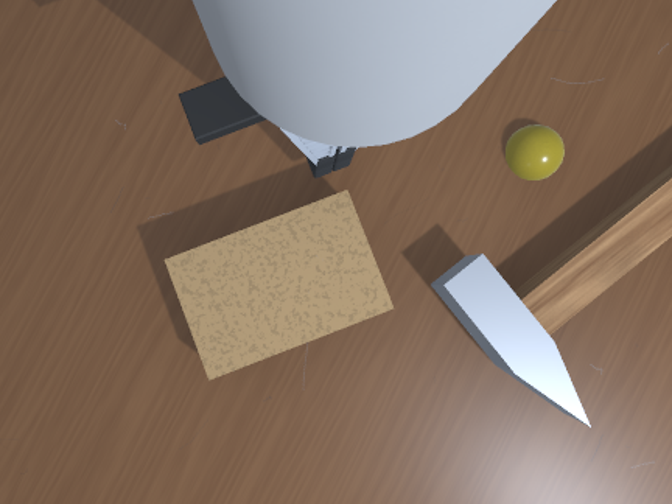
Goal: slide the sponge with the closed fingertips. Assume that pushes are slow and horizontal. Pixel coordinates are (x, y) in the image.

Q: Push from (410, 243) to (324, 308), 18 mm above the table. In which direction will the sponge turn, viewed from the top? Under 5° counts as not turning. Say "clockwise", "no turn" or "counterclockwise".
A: clockwise

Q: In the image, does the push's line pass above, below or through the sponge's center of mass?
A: Below it

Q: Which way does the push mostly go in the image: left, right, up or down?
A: left
